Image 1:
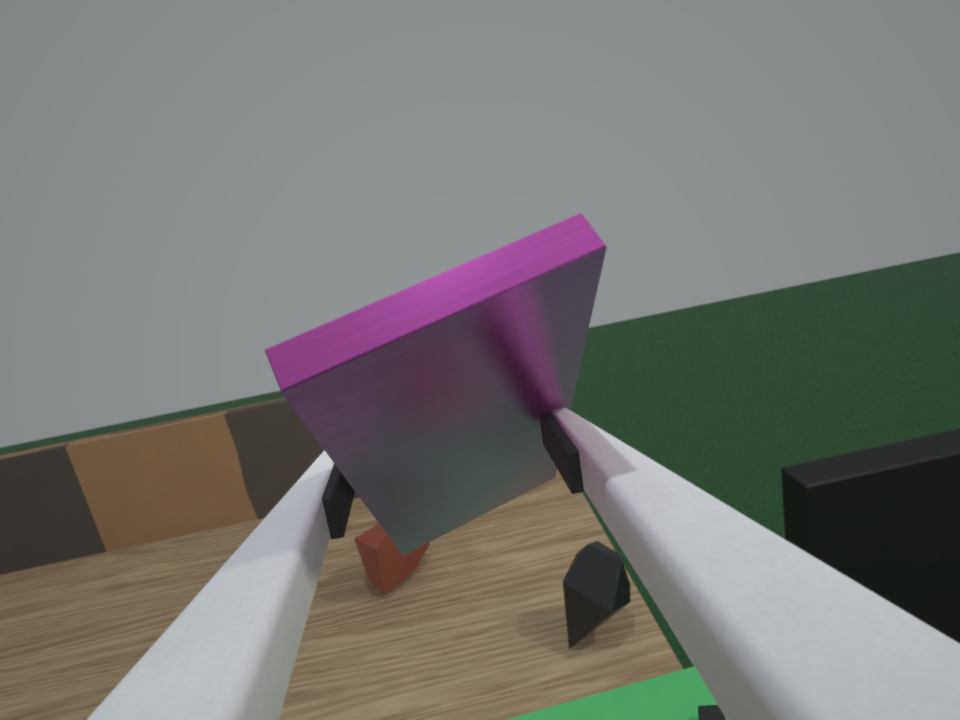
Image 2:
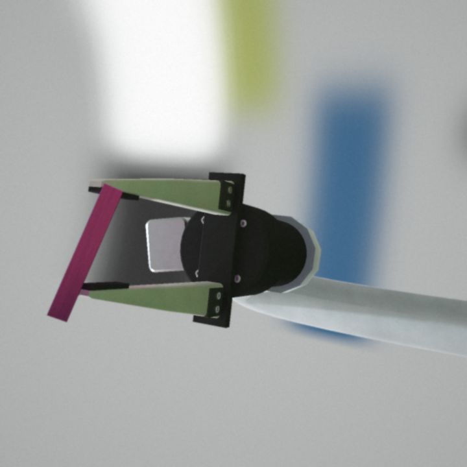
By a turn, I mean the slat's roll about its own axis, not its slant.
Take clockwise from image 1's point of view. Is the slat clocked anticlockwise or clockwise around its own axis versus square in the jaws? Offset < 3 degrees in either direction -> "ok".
anticlockwise
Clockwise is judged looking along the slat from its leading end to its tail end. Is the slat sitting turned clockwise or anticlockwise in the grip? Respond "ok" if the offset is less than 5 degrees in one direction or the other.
clockwise
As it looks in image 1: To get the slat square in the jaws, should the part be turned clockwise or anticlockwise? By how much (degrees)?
16 degrees clockwise
